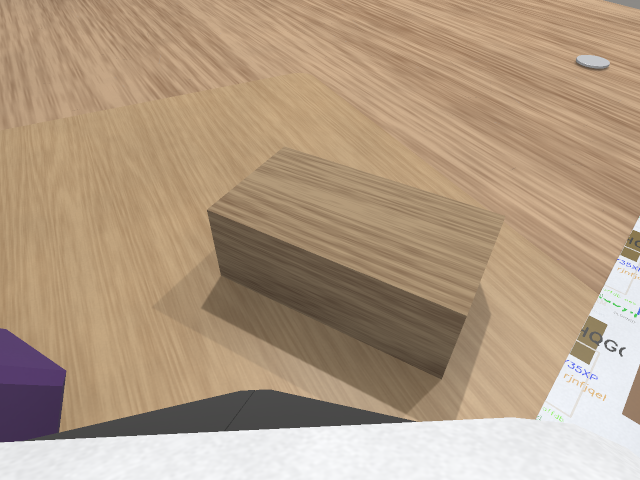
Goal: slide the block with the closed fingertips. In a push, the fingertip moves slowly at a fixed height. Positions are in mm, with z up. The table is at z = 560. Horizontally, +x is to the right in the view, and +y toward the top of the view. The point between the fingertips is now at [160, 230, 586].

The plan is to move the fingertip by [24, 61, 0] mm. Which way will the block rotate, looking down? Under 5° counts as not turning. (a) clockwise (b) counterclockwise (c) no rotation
c

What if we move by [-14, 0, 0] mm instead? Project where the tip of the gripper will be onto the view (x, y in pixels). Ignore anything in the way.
[198, 408]

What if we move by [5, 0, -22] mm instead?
[282, 446]

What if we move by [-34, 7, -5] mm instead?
[129, 390]

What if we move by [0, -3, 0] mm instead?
[254, 421]

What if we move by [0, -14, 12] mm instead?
[242, 451]
